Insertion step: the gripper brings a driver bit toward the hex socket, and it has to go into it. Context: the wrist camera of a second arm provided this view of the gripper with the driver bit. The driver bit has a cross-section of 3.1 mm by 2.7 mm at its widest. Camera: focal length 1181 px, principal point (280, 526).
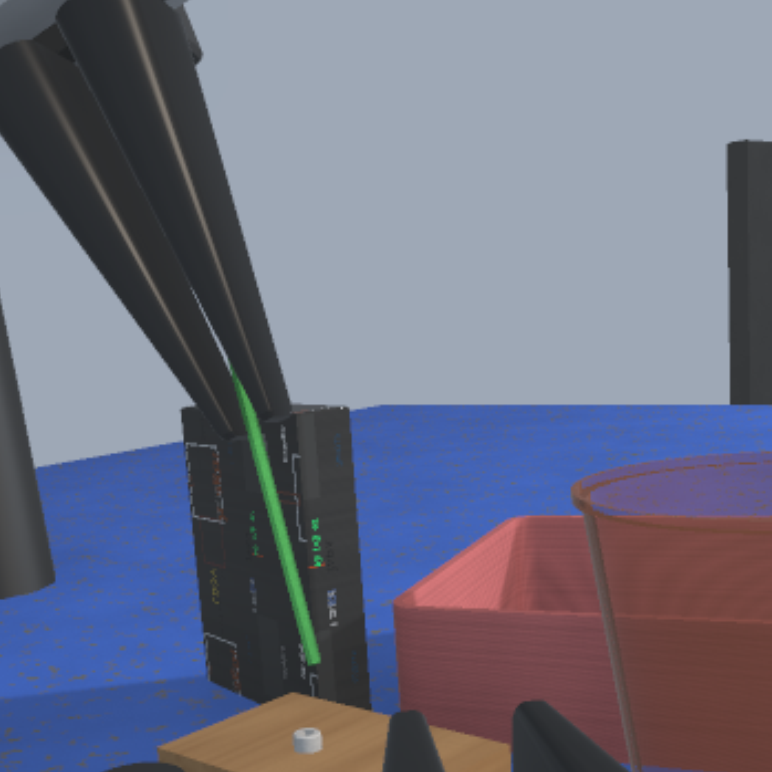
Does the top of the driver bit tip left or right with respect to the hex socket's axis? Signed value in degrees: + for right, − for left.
-10

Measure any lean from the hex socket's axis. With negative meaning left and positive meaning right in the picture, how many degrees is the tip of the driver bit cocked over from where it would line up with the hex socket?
10°

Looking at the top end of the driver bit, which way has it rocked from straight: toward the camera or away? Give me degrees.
Away from the camera, 14°

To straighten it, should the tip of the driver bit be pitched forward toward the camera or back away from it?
The tip should be pitched back away from the camera.
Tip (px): (314, 663)
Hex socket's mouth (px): (306, 732)
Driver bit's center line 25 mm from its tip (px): (286, 554)
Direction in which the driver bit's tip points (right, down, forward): [0.25, 0.97, -0.06]
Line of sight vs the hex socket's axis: 70°
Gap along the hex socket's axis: 15.7 mm
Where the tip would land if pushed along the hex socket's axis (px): (320, 731)
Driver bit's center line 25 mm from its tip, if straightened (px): (305, 553)
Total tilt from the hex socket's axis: 17°
